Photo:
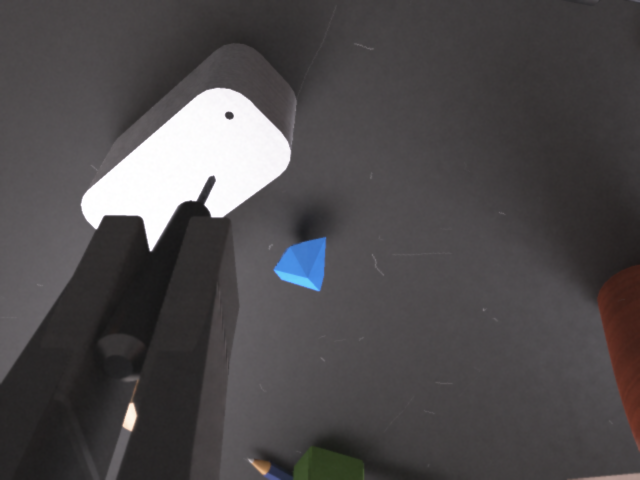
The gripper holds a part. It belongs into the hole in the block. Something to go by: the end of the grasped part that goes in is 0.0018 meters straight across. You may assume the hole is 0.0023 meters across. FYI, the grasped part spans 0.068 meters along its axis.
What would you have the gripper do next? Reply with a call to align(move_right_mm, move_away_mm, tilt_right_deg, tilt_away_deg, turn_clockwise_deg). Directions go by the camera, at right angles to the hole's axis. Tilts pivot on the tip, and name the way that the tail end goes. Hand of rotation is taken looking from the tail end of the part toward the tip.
align(-0.5, -4.7, 4, 13, 0)
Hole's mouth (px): (229, 115)
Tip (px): (214, 175)
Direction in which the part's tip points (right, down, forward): [0.01, -0.43, 0.90]
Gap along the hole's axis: 19.2 mm
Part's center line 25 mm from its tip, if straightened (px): (192, 248)
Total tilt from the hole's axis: 13°
